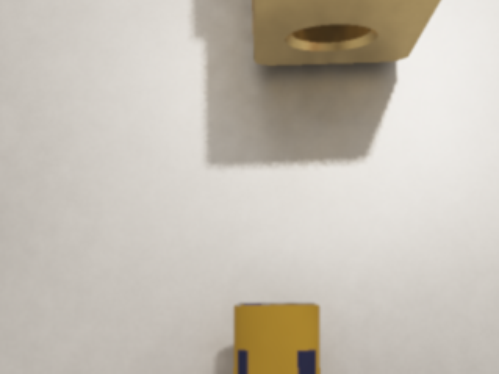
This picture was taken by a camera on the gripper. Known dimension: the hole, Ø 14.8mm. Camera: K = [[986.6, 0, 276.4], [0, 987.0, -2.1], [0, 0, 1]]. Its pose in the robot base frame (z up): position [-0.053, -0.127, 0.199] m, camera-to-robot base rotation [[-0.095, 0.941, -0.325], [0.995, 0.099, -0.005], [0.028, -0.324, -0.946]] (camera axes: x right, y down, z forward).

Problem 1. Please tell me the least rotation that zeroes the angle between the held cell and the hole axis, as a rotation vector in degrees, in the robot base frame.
[0, -1, 2]
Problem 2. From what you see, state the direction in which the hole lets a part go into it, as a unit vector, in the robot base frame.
[-0.99, -0.13, 0.00]
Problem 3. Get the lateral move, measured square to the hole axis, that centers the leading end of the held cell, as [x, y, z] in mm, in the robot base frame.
[-1.6, 11.9, -2.2]
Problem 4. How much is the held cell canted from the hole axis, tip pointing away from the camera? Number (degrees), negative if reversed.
-1
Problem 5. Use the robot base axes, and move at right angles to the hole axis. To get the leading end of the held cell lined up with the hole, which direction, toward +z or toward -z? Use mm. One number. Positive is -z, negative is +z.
2.2
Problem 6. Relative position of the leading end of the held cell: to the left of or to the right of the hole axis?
left
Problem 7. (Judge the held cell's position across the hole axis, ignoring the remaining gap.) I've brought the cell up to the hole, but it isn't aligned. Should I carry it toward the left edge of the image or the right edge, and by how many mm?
The right edge, 11.8 mm
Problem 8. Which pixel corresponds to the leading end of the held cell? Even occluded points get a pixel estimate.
[276, 303]
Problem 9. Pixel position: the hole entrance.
[331, 38]
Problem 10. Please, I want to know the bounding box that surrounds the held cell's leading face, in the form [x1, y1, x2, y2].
[234, 302, 319, 303]
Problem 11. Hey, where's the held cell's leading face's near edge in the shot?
[275, 302]
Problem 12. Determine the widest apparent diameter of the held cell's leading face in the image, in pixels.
85 px
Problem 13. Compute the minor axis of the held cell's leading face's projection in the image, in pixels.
2 px
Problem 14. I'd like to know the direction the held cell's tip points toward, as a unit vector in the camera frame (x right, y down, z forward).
[0.00, -0.95, 0.30]
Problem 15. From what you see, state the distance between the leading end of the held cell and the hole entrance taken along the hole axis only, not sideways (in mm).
46.6 mm
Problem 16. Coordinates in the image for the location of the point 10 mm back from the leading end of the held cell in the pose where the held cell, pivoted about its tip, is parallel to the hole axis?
[279, 366]
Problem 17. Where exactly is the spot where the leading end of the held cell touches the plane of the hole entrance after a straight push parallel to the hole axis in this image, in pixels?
[267, 36]
